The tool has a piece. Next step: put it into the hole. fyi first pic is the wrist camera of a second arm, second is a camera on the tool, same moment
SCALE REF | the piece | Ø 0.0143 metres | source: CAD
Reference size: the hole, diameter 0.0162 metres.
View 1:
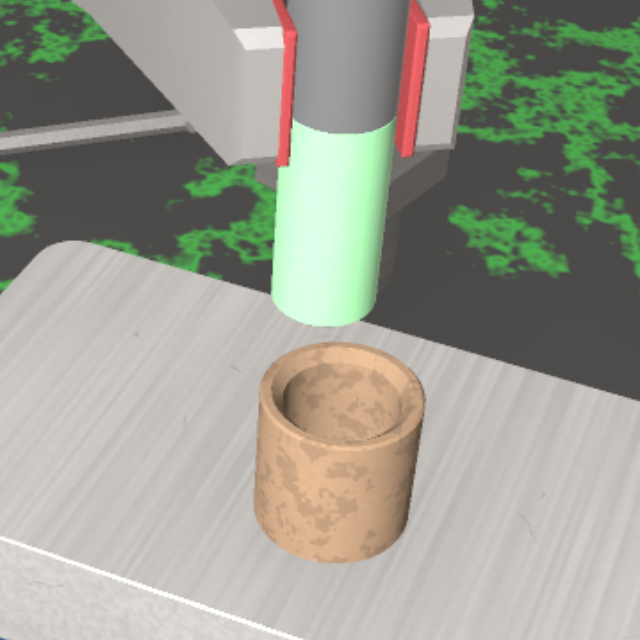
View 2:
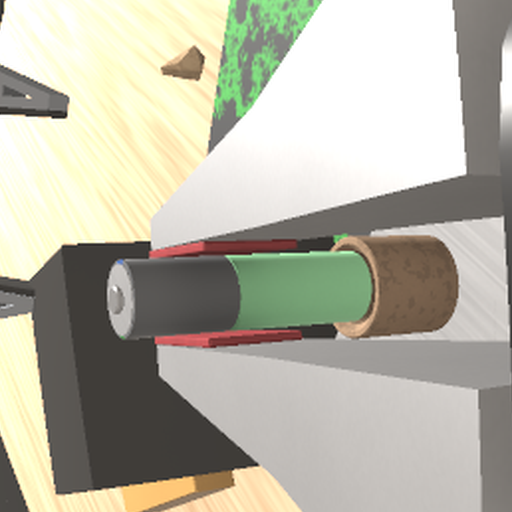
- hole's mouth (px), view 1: (343, 392)
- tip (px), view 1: (323, 296)
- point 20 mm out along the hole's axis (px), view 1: (355, 271)
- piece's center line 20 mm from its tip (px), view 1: (334, 169)
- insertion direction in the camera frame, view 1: [-0.06, 0.71, 0.70]
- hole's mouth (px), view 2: (349, 287)
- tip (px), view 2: (352, 286)
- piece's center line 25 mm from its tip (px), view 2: (243, 292)
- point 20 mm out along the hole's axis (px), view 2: (269, 292)
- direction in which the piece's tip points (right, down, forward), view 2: [0.86, -0.07, 0.50]
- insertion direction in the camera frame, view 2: [0.86, -0.07, 0.50]
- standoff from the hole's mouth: 7.3 mm
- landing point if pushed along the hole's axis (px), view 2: (381, 284)
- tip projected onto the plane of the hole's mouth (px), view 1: (319, 338)
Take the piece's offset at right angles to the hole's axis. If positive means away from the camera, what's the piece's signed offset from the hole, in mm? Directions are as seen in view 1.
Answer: +11.2 mm
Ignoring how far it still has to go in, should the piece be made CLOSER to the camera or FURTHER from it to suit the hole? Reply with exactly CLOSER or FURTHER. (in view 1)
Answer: CLOSER
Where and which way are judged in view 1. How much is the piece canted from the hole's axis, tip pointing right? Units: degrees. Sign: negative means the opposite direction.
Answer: 0
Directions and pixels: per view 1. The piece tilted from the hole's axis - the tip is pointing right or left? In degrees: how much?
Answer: 0°
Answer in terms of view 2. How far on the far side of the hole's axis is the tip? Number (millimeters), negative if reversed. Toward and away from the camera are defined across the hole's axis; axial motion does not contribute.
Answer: -11.8
